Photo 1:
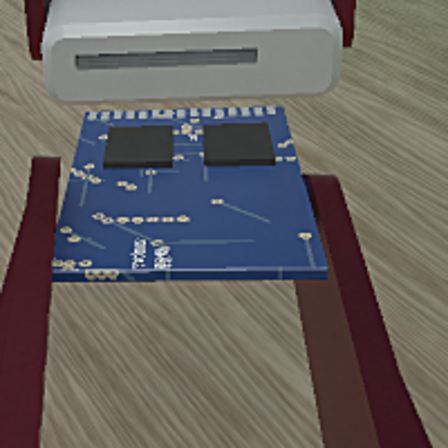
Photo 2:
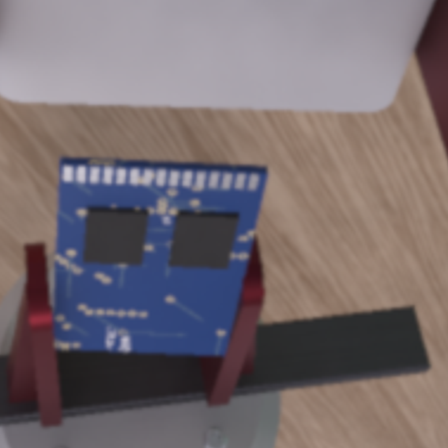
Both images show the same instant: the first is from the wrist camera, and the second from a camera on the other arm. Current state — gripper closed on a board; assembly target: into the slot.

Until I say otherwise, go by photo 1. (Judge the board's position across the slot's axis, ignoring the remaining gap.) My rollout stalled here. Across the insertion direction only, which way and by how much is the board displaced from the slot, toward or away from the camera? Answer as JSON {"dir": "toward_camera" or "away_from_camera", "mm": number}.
{"dir": "toward_camera", "mm": 1}

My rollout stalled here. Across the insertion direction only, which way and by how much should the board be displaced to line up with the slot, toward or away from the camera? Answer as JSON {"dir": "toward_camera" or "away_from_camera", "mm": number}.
{"dir": "away_from_camera", "mm": 1}
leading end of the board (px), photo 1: [183, 113]
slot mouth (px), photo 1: [165, 59]

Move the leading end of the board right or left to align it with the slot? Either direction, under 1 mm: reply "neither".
left

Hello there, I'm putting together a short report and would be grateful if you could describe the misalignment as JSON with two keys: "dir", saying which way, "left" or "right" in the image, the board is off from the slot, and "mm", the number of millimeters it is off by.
{"dir": "right", "mm": 3}
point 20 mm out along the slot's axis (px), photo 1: [167, 111]
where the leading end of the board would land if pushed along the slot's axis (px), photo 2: [176, 77]
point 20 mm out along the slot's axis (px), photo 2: [148, 146]

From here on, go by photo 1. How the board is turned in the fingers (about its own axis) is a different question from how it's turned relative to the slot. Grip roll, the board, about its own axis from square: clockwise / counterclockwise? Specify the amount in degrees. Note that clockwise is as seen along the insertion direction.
counterclockwise, 7°
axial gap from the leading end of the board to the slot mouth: 23 mm
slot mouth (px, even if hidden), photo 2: [157, 70]
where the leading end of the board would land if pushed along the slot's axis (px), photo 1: [179, 53]
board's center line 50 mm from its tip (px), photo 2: [139, 339]

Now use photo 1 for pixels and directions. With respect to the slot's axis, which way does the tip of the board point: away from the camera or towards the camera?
away
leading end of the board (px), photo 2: [164, 164]
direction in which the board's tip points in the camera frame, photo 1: [0.10, -0.35, 0.93]

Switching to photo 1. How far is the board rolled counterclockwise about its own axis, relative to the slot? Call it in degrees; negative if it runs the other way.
0

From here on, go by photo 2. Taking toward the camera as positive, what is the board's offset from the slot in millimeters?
1 mm
